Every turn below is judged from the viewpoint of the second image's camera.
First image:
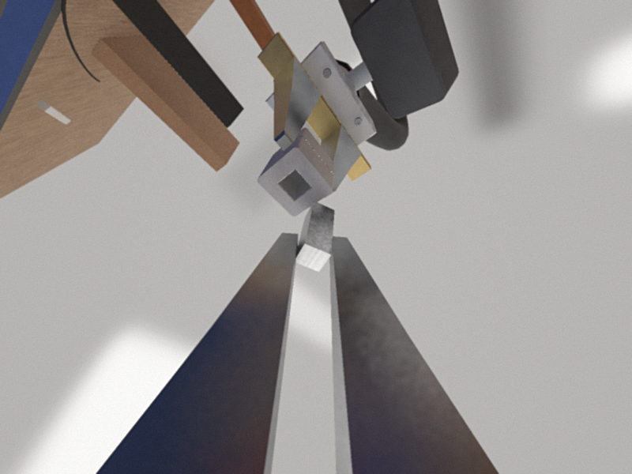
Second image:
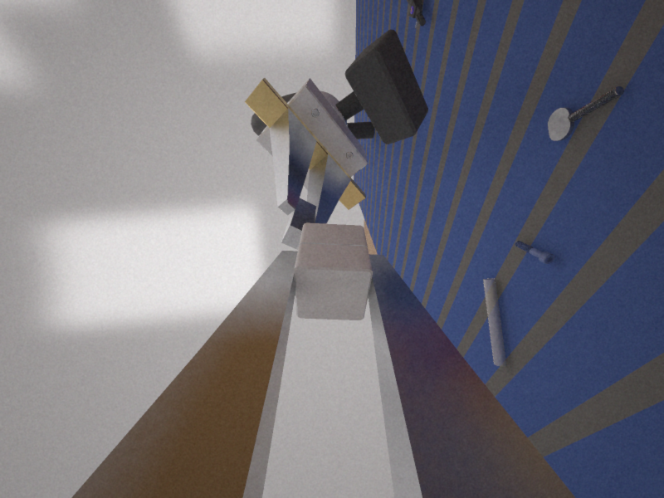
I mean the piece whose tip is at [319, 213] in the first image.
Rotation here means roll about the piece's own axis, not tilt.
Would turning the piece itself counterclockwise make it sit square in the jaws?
No
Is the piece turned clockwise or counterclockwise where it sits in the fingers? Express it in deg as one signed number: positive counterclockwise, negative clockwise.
20
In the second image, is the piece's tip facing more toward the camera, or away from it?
Toward
